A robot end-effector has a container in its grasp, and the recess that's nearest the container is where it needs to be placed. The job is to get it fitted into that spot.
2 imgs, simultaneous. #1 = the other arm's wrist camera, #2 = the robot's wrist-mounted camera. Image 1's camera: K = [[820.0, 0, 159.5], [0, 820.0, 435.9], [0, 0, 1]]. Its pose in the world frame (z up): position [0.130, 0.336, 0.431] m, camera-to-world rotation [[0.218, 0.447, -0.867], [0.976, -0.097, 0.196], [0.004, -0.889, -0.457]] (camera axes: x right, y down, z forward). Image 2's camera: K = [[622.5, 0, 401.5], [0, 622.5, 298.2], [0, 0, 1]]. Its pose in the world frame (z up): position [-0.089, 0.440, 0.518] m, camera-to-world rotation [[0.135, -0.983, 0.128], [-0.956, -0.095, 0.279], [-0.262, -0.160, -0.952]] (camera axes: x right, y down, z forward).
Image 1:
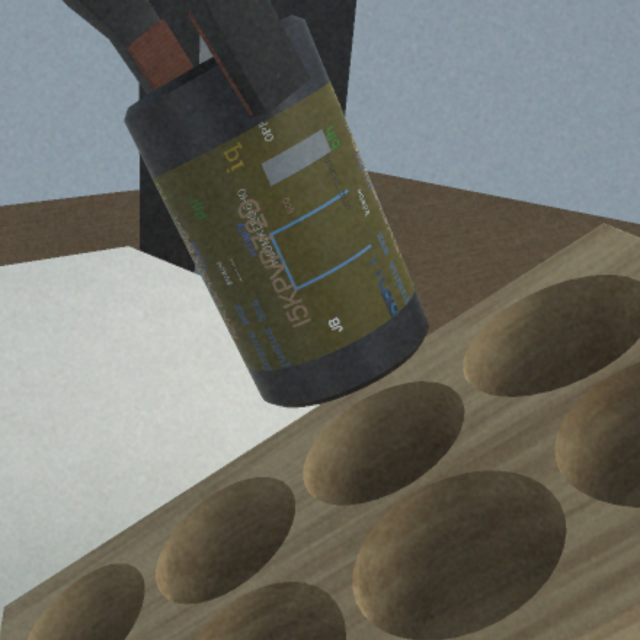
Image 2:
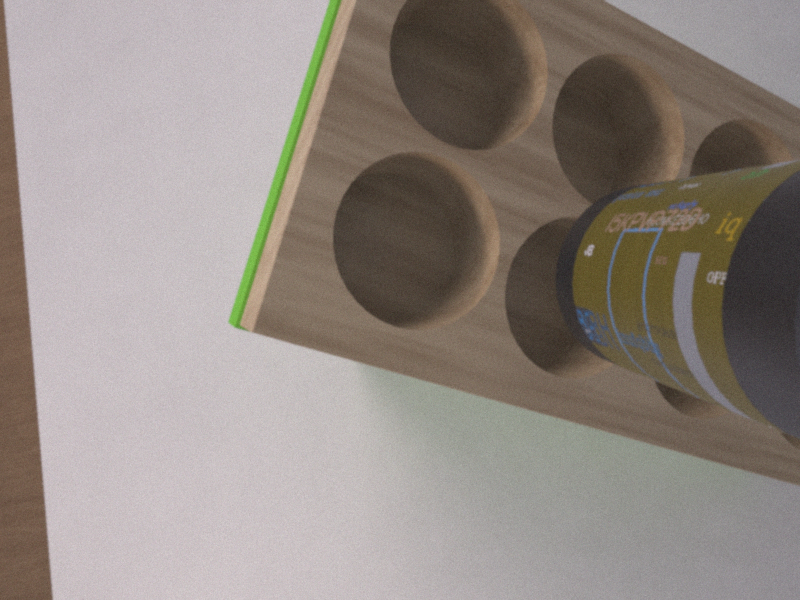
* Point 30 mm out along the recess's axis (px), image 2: (646, 298)
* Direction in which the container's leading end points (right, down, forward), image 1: [0.46, 0.83, 0.31]
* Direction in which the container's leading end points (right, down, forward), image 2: [-0.15, -0.10, 0.98]
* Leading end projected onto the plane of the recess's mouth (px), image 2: (572, 278)
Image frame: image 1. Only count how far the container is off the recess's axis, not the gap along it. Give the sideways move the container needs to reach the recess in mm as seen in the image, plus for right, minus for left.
-3.4 mm
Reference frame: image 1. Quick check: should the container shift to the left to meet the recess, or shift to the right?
It should shift to the left.
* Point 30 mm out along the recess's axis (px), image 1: (326, 361)
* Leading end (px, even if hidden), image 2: (637, 276)
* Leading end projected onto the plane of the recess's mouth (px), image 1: (395, 442)
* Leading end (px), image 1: (344, 364)
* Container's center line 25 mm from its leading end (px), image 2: (697, 283)
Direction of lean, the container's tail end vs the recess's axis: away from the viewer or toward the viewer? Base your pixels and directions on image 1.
Away
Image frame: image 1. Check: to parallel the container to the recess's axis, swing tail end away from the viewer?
No
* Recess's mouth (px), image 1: (379, 440)
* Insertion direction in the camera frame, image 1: [0.58, 0.71, 0.41]
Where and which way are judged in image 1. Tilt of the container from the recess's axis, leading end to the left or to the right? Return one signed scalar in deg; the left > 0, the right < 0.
8
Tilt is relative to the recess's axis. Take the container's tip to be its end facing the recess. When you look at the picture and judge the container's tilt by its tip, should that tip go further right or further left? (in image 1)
The tip should go further right.
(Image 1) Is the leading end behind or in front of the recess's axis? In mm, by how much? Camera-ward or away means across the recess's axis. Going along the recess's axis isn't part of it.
In front, 4.8 mm
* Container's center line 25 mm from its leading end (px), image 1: (305, 279)
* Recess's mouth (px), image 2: (577, 297)
